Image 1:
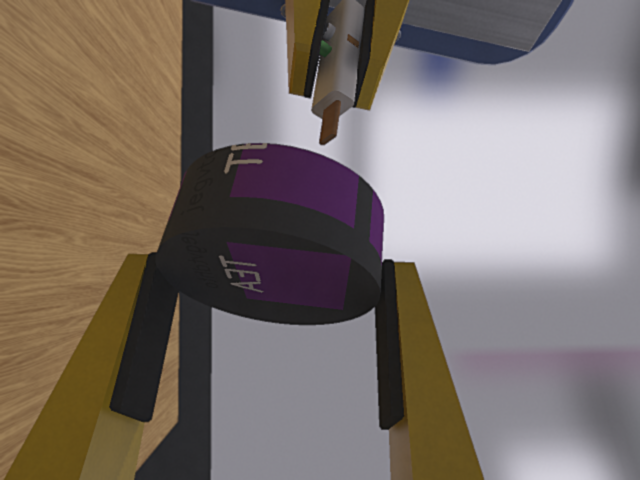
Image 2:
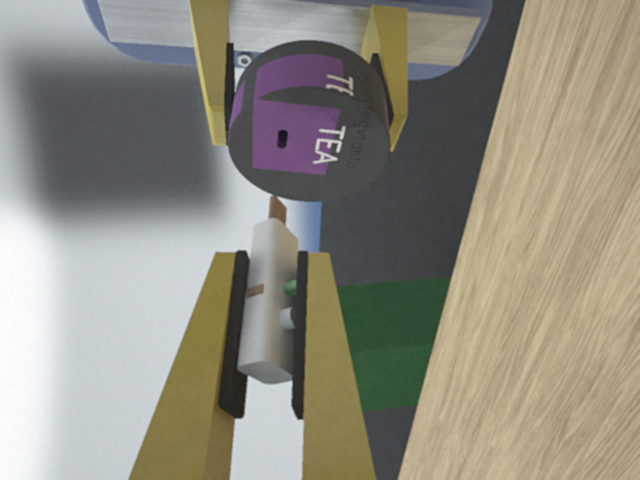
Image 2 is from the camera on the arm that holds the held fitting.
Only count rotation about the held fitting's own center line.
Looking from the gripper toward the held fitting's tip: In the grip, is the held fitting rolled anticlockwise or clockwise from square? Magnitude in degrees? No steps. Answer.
28.9° anticlockwise
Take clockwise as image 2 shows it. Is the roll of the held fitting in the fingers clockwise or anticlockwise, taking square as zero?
anticlockwise
